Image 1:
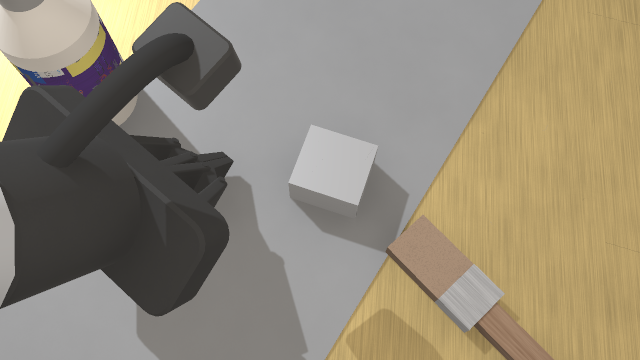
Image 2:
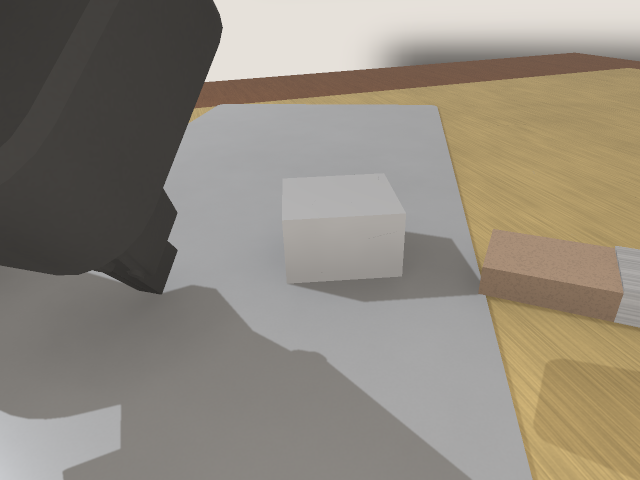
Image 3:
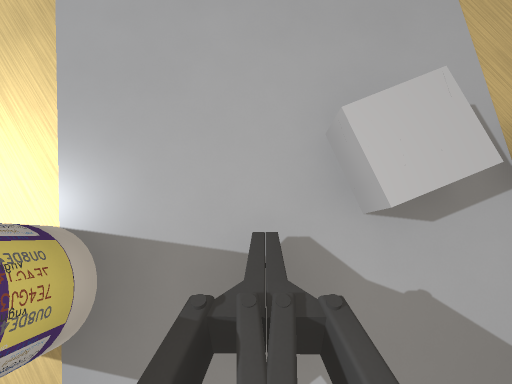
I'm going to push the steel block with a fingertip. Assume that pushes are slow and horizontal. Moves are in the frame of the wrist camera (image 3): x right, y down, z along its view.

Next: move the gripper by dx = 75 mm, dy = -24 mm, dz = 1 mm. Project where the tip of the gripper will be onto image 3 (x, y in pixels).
(429, 194)

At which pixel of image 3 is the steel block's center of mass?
(401, 145)

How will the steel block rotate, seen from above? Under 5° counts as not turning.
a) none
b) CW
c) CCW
c

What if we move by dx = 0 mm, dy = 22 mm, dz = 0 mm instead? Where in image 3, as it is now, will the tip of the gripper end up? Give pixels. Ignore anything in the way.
(265, 299)

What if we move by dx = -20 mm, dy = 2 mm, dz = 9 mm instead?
(223, 249)

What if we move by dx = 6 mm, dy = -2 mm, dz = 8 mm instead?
(278, 241)
